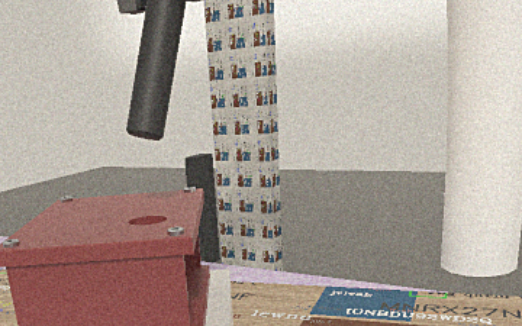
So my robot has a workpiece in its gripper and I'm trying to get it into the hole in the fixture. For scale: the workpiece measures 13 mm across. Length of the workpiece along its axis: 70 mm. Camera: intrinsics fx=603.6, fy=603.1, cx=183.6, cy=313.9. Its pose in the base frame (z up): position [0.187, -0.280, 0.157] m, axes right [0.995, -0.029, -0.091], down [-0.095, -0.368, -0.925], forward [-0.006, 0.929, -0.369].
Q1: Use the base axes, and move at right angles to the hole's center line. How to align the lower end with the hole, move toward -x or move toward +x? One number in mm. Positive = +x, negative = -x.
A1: -2
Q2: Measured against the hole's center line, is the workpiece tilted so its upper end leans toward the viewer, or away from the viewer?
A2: away
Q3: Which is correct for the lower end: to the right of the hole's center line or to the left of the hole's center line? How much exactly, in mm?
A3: 2 mm right
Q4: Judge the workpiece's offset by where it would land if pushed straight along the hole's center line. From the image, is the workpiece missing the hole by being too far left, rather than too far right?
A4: No
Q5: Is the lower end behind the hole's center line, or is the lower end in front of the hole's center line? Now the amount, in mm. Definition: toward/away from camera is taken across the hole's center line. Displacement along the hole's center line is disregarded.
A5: Hard to tell from this view: probably between 1 mm in front and 10 mm behind. I'd look again from closer, or from another side.
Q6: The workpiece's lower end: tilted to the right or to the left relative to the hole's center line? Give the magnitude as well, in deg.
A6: 16 degrees left
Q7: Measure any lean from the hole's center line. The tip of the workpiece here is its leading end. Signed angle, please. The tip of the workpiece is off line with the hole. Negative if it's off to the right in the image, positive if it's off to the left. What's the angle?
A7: 16°
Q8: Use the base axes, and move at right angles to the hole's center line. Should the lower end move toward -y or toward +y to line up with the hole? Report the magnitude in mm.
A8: Unclear from this view: probably between 12 mm -y and 1 mm -y. A closer look or another angle would help.
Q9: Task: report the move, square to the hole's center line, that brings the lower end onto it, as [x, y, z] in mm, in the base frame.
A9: [-2.0, -3.4, 0.0]
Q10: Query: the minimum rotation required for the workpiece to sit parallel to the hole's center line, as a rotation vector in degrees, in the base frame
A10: [13, -16, 0]
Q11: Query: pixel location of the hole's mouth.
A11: (147, 220)
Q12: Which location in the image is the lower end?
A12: (144, 136)
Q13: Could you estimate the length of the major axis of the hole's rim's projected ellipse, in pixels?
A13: 39
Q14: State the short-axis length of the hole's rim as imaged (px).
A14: 9
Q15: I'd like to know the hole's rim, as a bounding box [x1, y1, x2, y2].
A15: [128, 215, 167, 225]
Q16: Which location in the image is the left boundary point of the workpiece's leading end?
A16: (128, 133)
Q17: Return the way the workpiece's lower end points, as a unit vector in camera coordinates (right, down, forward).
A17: [-0.18, 0.97, 0.15]
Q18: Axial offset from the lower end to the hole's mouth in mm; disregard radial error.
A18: 28 mm
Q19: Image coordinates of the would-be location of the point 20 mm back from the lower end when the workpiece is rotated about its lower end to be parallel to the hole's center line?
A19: (137, 74)
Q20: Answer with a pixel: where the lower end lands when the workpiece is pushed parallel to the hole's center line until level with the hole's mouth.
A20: (153, 217)
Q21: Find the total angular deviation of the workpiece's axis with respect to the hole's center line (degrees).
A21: 20
